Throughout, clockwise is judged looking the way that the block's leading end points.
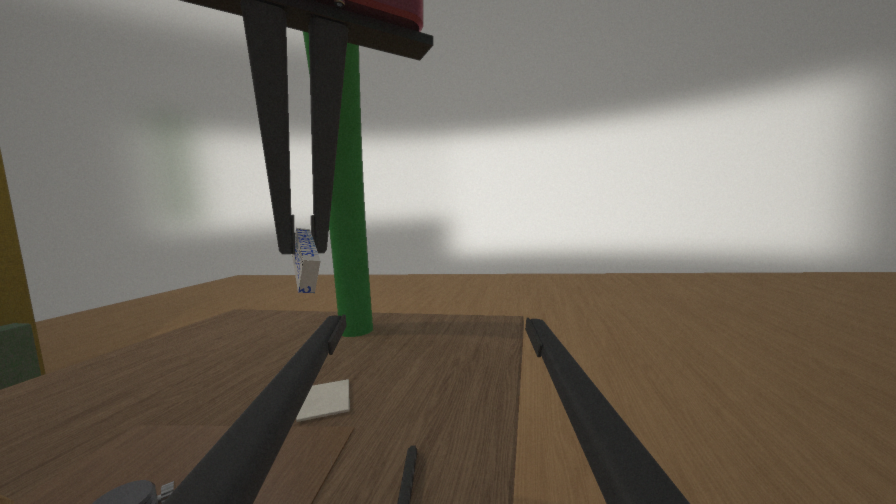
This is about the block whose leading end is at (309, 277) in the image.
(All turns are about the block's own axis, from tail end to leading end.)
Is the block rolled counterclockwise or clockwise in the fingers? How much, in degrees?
Counterclockwise, 7°

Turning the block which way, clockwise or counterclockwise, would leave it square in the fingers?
Clockwise
